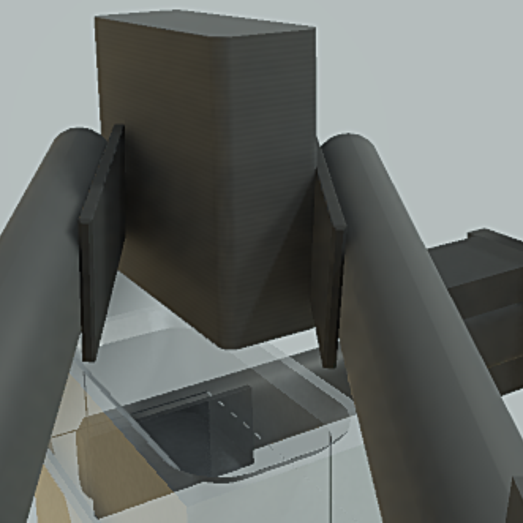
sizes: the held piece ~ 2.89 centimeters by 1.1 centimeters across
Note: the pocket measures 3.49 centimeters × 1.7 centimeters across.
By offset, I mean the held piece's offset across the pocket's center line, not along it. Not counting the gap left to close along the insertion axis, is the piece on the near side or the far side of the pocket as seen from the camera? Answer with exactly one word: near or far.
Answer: near
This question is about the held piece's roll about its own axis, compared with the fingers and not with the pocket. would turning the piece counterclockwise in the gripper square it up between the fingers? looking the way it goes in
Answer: no
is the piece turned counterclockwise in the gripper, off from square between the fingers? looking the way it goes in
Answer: yes
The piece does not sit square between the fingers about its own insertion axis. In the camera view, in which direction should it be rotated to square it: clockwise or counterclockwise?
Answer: Clockwise
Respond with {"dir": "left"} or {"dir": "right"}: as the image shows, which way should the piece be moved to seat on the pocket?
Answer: {"dir": "left"}
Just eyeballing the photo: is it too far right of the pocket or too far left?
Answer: It's too far right.
